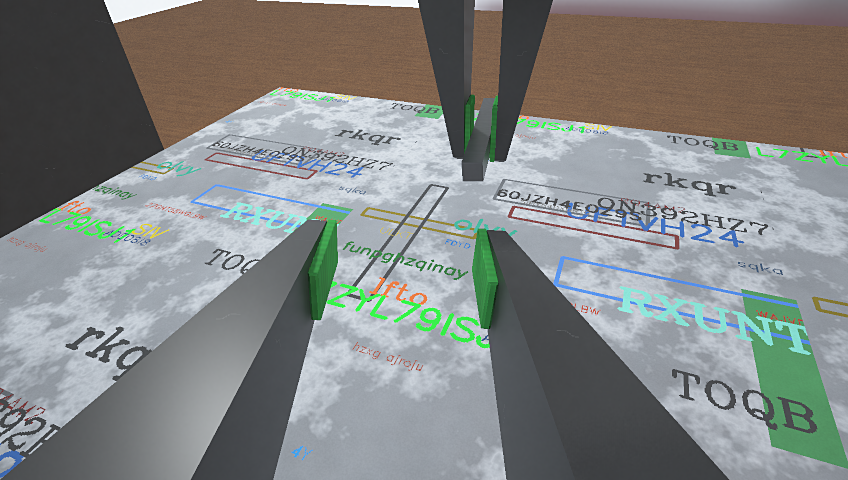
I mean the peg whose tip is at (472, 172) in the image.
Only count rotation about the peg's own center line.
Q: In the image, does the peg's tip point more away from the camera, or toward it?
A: toward
